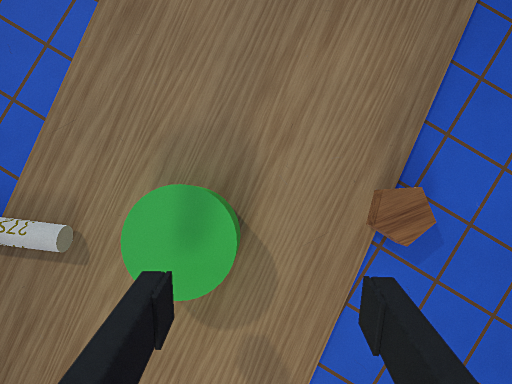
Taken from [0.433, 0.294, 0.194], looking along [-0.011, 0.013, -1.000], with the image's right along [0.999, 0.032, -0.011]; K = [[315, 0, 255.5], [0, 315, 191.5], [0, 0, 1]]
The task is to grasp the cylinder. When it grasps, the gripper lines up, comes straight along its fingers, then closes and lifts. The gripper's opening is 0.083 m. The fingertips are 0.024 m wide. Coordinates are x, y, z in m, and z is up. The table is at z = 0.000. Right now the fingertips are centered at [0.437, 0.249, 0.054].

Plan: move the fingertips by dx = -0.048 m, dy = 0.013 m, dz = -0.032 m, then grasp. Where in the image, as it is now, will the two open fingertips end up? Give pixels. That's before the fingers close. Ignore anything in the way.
[102, 250] and [254, 254]

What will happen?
It's held firmly, and lifts cleanly.
